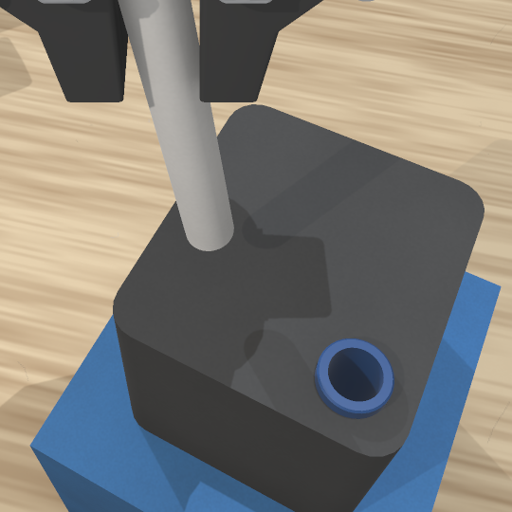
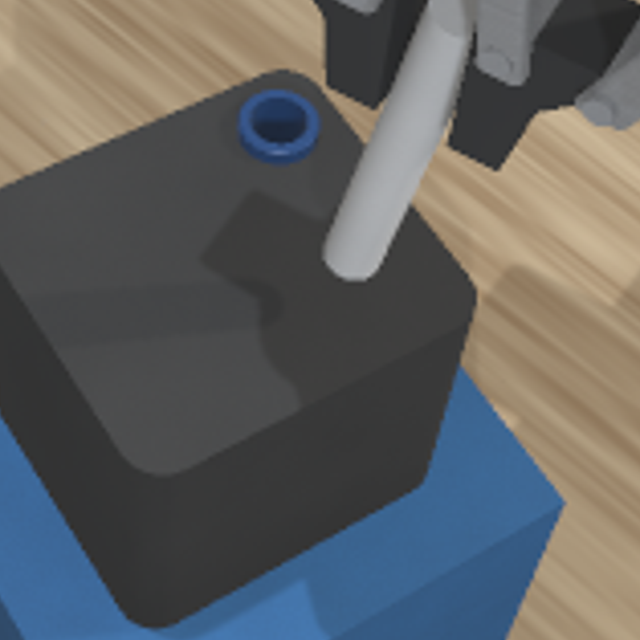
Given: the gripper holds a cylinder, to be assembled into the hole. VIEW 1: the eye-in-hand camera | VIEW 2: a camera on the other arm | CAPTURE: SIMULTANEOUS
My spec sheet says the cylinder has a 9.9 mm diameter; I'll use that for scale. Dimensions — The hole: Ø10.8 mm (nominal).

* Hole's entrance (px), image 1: (355, 374)
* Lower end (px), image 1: (209, 229)
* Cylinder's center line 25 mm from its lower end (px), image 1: (192, 157)
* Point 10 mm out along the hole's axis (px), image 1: (365, 354)
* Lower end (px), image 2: (352, 254)
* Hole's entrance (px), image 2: (279, 120)
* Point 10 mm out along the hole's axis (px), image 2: (283, 85)
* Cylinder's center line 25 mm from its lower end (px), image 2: (388, 175)
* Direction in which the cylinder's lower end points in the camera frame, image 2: [-0.24, 0.51, 0.83]
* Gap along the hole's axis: 11.2 mm
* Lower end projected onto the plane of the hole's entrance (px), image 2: (345, 290)
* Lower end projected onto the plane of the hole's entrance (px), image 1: (208, 256)

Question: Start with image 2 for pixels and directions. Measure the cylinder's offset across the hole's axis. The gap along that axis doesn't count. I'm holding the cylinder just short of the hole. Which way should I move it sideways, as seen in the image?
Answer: Left.

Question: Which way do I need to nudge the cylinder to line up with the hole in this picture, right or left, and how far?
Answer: Left, 16.0 mm

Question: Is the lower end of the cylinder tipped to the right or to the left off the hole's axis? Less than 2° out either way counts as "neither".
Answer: Left

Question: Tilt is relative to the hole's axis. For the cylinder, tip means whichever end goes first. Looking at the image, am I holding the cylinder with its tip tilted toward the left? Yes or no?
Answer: Yes

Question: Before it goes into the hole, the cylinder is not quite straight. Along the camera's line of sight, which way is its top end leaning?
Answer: Toward the camera

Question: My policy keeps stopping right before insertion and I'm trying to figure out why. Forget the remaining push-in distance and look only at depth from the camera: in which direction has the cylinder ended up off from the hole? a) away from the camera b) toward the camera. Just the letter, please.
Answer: b

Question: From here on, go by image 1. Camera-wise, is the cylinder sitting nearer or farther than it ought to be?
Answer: farther

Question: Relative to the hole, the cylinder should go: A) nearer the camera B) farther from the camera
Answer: A
